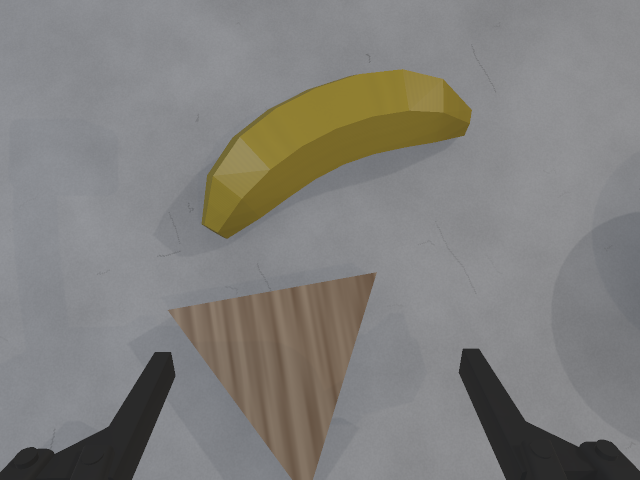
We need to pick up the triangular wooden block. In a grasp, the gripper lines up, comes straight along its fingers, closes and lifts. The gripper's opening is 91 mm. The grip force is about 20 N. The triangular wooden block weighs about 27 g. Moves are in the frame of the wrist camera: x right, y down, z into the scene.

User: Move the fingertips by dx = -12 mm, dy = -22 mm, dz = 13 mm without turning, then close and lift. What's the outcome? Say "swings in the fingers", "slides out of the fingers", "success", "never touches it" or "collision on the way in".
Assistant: never touches it

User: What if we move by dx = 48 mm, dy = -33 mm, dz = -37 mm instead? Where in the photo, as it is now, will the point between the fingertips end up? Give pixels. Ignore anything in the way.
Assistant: (524, 264)

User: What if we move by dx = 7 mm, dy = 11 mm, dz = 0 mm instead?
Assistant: (340, 398)

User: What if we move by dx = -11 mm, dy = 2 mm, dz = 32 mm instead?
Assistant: (290, 343)

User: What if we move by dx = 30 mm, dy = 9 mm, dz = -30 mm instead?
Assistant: (438, 433)

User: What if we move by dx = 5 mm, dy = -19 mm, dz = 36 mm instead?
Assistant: (331, 289)

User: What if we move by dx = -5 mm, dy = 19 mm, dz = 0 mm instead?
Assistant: (300, 424)
